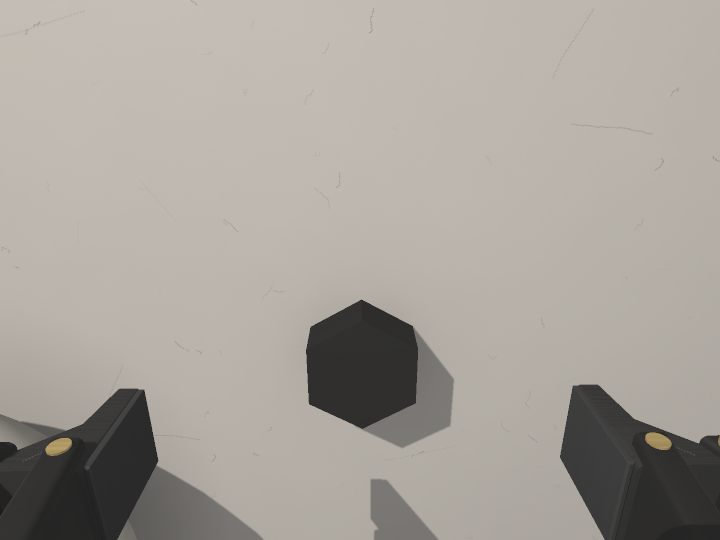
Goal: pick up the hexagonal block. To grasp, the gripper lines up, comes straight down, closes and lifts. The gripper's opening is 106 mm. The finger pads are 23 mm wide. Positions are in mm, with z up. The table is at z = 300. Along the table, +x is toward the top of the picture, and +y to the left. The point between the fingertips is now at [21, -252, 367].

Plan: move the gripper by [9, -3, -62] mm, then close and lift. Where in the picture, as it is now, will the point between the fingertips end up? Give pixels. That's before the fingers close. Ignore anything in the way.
[367, 294]

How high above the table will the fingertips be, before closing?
5 mm

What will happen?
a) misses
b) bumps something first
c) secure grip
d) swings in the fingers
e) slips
e

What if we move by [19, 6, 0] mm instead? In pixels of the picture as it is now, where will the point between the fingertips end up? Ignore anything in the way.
[333, 361]

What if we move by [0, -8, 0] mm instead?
[389, 423]

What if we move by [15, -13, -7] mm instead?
[410, 357]
